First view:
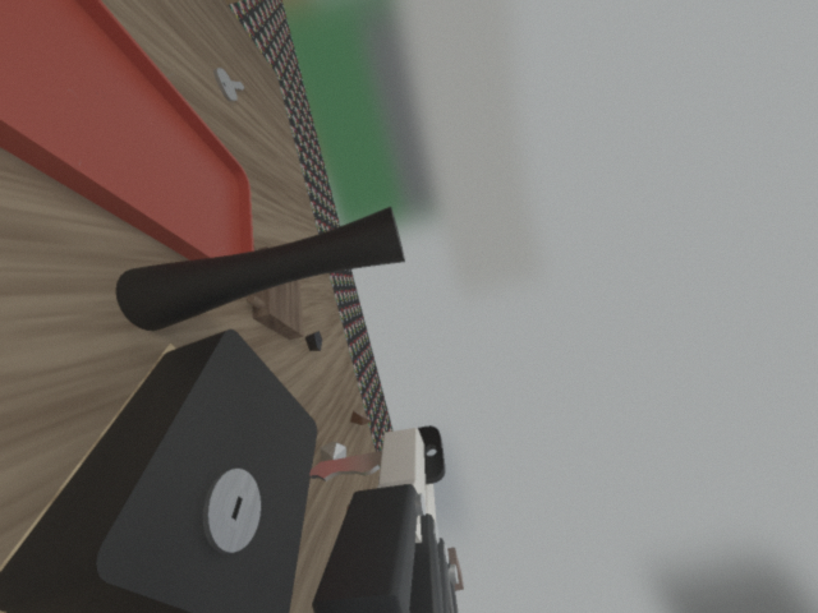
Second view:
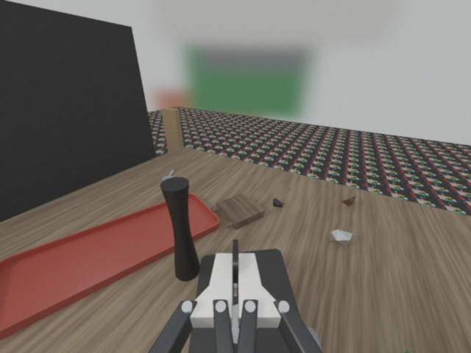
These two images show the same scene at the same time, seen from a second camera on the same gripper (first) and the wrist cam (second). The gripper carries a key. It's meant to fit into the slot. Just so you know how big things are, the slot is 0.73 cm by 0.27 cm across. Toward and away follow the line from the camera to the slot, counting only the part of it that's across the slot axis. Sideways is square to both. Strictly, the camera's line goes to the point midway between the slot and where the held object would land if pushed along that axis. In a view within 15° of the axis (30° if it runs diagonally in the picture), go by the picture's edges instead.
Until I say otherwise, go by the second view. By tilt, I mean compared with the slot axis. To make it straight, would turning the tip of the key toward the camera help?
Yes

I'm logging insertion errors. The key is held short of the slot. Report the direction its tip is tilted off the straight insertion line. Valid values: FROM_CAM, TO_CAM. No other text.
FROM_CAM

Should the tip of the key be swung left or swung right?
It should be swung right.

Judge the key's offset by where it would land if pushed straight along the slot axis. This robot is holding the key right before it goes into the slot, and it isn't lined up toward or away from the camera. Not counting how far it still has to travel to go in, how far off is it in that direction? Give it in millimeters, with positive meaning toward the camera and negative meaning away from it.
-4.1 mm

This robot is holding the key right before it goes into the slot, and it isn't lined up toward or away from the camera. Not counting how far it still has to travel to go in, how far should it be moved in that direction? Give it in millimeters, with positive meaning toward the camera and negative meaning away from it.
+4.1 mm
